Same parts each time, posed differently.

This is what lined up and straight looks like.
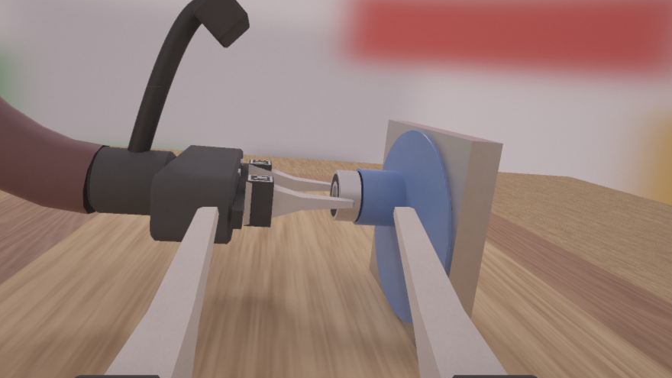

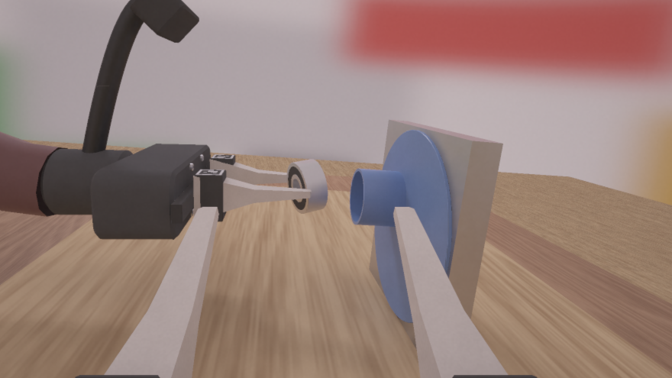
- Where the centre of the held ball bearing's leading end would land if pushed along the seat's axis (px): (357, 187)
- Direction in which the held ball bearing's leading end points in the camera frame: [0.90, -0.17, 0.40]

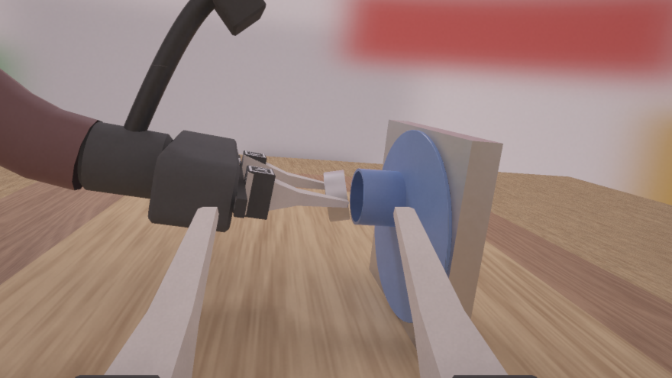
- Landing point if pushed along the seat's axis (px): (355, 195)
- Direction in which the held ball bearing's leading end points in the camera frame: [0.99, -0.13, -0.09]

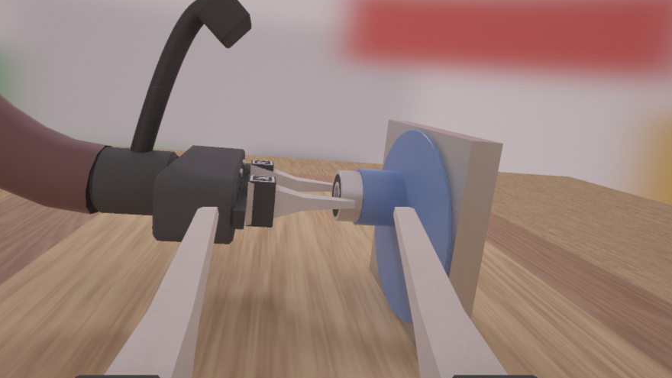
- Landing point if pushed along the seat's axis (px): (356, 196)
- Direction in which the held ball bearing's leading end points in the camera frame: [0.99, 0.07, 0.12]

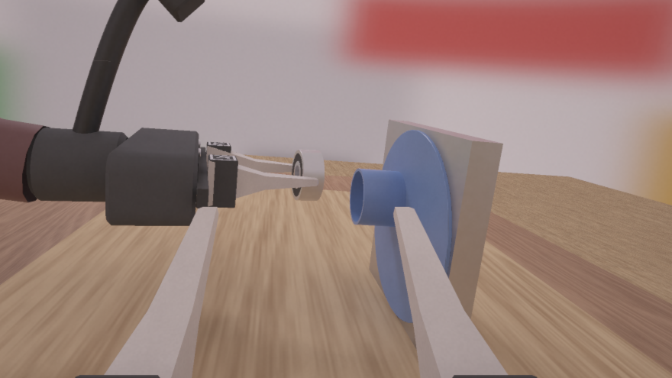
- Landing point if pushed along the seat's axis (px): (356, 178)
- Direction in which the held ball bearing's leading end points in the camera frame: [0.96, 0.05, 0.27]

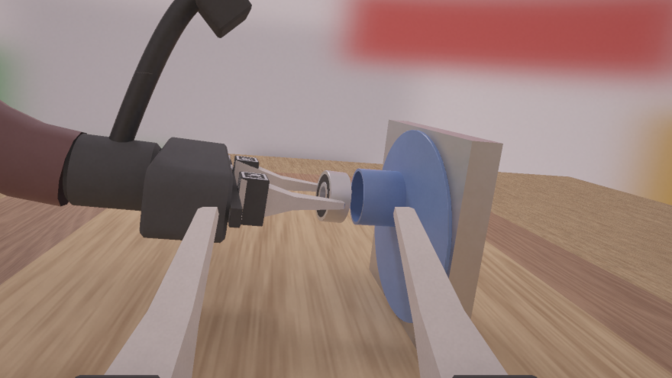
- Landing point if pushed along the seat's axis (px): (355, 198)
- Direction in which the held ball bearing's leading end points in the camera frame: [0.96, 0.12, 0.25]

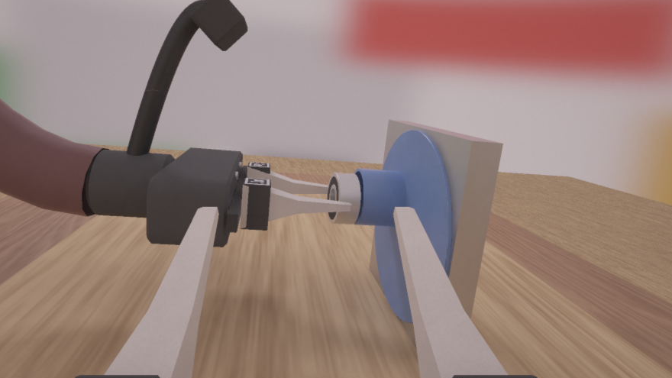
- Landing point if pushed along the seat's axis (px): (356, 199)
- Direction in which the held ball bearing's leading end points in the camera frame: [0.98, 0.07, 0.19]
